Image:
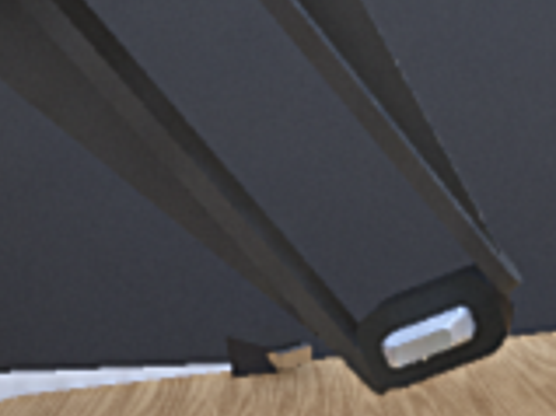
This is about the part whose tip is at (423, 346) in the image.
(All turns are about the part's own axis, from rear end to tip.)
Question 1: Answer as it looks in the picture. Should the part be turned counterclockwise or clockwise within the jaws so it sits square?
counterclockwise
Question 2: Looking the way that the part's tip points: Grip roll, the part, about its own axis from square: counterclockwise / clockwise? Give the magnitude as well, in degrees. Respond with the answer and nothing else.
18° counterclockwise
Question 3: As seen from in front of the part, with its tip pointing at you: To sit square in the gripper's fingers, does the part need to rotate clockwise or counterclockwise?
counterclockwise
